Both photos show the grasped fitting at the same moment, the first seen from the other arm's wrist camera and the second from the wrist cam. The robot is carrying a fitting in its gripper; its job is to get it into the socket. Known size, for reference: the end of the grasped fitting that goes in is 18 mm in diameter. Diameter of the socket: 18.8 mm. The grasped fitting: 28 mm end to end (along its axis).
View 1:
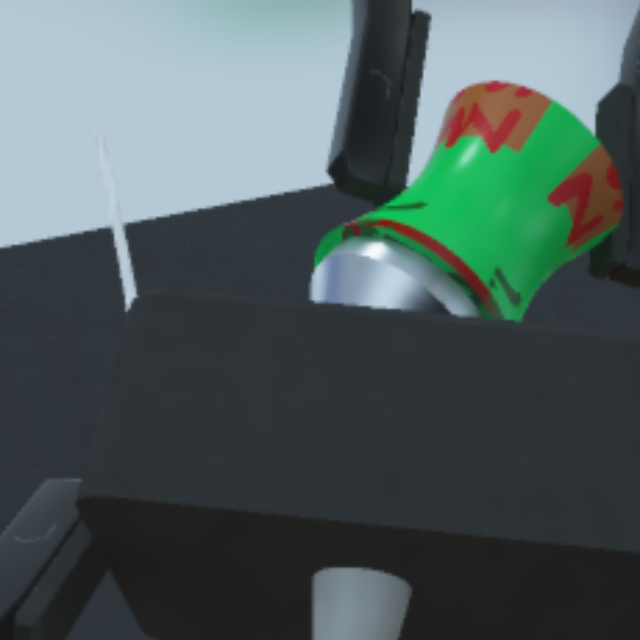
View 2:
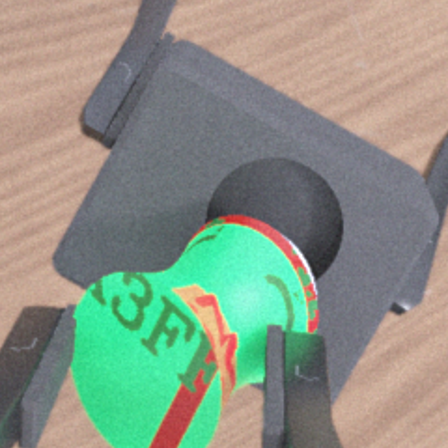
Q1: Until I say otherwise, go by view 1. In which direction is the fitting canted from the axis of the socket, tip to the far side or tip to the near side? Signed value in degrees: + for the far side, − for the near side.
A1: -10
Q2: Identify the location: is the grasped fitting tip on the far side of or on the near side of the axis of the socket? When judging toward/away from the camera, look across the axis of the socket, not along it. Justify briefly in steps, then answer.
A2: View 1: tip at [370, 364], socket at [391, 374]
View 2: tip at [268, 281], socket at [274, 225]
Let g be the gap along the axis, d the offset away from view 1's camera, and s the offset to the right in view 1
s ≈ -1.9 mm
In view 1 it looks 0.6 mm out along the axis: 0.92 g - 0.4 d = 0.6
In view 2 it looks 7.0 mm out along the axis: 0.36 g + 0.86 d - 0.36 s = 7.0
Solving: g = 3.3 mm, d = 6.0 mm
=> Far side
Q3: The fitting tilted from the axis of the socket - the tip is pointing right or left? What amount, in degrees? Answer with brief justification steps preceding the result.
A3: Tip at [370, 364]
20 mm back along its center line: [489, 217]
If it were straight, that would be at [400, 163]
The difference has a component of 96.1 px right
At about 10.49 px/mm, that's 96.1 / 10.49 = 9.2 mm
Its tail end leans asin(9.2 / 20) = 27° that way, so its tip points left
=> Left, 27°
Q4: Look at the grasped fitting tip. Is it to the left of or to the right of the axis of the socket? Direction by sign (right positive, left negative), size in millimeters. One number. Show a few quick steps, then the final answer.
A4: Tip at [370, 364], socket at [391, 374]
Gap along the axis ≈ 3.2 mm
Pushed straight in, it lands at [364, 401]
Its miss has a component of 23.1 px left
Scale that way ≈ 12.12 px/mm
Offset = 23.1 / 12.12 = 1.9 mm
=> -1.9
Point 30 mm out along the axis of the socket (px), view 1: [434, 71]
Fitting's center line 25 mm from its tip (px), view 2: [156, 359]
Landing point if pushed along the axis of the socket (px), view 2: [269, 271]
